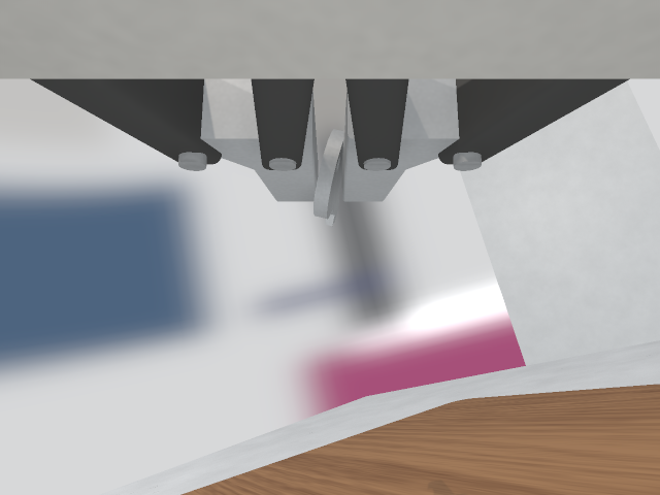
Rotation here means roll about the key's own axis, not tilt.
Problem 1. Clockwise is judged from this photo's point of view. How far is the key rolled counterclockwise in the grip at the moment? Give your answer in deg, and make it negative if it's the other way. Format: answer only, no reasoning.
-15
